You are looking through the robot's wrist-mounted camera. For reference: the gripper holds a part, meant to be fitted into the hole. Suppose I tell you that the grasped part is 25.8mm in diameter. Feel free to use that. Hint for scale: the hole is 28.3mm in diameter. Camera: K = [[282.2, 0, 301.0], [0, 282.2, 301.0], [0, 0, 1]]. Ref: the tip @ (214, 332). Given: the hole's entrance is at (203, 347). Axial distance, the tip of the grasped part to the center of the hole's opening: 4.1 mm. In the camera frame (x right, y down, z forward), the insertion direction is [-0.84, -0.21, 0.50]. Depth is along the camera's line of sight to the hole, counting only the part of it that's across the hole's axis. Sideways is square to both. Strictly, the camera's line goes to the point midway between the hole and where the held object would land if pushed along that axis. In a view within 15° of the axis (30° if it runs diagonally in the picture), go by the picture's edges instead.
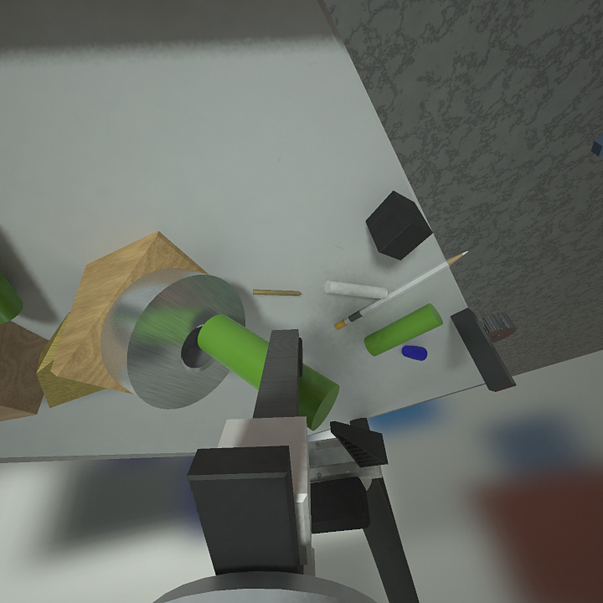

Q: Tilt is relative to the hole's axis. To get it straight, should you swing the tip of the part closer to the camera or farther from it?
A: farther

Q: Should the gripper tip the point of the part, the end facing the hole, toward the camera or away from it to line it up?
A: Away from it

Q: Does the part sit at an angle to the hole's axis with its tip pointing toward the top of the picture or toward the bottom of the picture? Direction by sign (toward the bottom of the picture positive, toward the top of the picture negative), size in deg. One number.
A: -10

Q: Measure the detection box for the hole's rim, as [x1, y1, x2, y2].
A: [183, 326, 220, 369]

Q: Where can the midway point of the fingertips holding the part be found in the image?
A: (289, 376)

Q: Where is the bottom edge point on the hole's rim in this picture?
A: (192, 368)

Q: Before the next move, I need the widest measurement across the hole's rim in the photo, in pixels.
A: 46

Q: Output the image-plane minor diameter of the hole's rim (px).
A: 32

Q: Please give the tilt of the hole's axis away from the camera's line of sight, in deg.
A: 45

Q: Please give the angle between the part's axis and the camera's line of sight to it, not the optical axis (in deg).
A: 51

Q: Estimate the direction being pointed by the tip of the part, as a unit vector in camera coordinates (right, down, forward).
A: [-0.80, -0.39, 0.45]

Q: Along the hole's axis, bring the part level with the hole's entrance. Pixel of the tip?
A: (210, 330)
